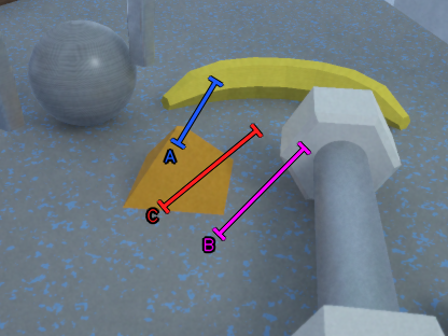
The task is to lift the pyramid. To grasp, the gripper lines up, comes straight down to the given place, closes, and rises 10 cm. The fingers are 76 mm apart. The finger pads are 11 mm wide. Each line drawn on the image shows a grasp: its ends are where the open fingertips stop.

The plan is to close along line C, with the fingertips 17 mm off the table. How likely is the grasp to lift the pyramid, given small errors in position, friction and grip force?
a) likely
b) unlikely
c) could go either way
b
